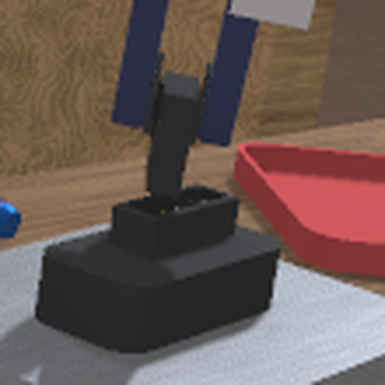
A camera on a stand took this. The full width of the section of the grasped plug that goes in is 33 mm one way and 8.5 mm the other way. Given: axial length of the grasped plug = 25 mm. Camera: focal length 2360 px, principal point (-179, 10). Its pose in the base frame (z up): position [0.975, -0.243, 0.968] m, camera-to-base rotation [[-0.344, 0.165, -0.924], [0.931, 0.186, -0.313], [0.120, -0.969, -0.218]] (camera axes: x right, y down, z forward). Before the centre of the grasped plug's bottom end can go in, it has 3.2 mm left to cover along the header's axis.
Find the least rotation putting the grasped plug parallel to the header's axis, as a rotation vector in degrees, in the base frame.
[2, 4, 0]
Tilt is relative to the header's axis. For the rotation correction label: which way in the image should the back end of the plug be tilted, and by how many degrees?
Left, 2.9°
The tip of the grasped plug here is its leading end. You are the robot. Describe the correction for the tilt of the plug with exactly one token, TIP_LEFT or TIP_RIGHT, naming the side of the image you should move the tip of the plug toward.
TIP_RIGHT
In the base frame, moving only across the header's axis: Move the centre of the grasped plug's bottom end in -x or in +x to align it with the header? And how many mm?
Can't tell exactly from this view: somewhere between 1.0 mm -x and 11.0 mm +x. I'd look again from closer, or from another side.
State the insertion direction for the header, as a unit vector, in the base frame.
[0.00, 0.00, -1.00]
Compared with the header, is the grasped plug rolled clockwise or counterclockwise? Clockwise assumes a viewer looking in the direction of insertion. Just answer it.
Counterclockwise
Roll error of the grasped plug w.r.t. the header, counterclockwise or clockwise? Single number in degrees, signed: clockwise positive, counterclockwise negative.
-33.0
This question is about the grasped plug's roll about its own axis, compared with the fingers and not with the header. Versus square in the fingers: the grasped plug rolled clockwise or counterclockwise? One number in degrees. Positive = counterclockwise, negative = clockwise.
2.3
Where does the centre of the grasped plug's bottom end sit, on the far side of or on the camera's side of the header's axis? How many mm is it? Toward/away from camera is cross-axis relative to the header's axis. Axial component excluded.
Hard to tell from this view: somewhere between 4.0 mm to the camera's side and 10.0 mm to the far side. I'd look again from closer, or from another side.
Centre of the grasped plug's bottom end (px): (161, 182)
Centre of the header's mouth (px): (178, 200)
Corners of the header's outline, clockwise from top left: (124, 205), (199, 185), (229, 196), (155, 215)
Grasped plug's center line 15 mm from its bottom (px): (174, 124)
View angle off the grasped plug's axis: 78.4 degrees
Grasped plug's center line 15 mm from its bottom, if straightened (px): (170, 124)
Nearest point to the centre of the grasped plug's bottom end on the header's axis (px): (180, 188)
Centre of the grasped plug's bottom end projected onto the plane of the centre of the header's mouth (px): (159, 194)
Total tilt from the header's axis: 4.9 degrees
